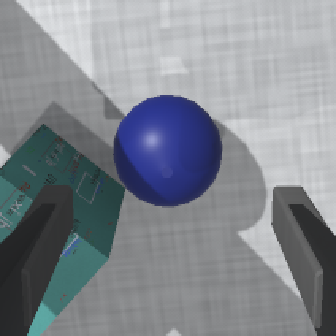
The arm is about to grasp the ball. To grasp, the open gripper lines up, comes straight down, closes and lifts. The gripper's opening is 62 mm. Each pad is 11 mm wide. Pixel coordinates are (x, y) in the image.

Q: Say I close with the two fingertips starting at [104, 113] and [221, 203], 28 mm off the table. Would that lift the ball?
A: Yes
